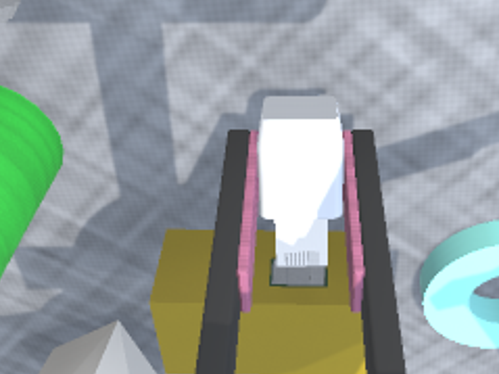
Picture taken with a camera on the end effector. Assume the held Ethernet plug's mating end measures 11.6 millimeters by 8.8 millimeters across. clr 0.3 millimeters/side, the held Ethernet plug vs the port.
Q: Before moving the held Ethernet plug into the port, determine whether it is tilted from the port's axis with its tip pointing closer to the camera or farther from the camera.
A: Closer
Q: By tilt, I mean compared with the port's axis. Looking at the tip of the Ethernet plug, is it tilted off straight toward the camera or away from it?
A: Toward
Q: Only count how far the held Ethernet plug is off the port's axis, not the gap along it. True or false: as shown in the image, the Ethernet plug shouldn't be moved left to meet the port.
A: False
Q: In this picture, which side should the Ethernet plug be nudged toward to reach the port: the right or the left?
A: It should be nudged toward the left.
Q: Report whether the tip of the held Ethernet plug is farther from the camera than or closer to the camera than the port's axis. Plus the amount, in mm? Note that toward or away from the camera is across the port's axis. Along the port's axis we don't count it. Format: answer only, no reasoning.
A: Farther, 1.2 mm
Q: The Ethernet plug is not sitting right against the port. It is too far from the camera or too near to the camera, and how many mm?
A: Too far from the camera, by 1.2 mm.
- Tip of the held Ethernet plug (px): [302, 258]
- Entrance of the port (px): [298, 272]
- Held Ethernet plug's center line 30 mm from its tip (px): [300, 142]
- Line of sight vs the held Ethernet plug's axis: 53.6°
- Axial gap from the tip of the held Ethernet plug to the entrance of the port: 3.7 mm
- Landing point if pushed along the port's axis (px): [302, 268]
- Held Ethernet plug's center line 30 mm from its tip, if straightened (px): [302, 161]
